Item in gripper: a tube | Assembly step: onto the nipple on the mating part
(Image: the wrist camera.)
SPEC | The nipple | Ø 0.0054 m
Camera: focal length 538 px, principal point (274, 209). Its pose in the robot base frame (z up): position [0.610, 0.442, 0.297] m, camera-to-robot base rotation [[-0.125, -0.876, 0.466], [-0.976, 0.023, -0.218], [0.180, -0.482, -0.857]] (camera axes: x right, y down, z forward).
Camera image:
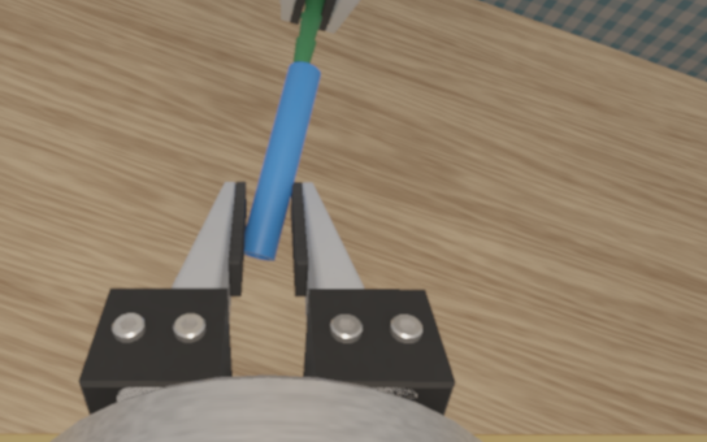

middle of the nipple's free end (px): (300, 65)
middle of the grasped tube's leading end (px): (305, 70)
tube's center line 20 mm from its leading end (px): (286, 143)
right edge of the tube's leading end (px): (321, 74)
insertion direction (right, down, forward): [0.21, -0.95, 0.21]
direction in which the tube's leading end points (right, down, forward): [0.24, -0.94, 0.23]

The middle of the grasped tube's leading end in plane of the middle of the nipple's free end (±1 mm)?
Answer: yes
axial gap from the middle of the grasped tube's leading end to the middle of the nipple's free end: 0.08 cm
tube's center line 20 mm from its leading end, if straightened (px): (289, 144)
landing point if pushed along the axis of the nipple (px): (305, 67)

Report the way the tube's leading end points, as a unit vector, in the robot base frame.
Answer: [0.90, -0.31, 0.30]

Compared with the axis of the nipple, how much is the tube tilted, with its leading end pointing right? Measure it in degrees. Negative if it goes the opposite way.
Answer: 2

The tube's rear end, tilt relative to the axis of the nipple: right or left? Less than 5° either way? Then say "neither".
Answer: neither

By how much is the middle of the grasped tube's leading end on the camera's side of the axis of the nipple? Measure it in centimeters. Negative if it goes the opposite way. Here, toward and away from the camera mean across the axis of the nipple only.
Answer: -0.03

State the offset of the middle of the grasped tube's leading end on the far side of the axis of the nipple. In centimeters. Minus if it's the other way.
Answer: 0.03

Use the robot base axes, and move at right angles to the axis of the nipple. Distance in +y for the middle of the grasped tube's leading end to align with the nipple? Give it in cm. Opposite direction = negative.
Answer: 0.12

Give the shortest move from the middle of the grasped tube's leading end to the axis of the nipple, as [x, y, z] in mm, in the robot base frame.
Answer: [0.3, 1.2, 0.2]
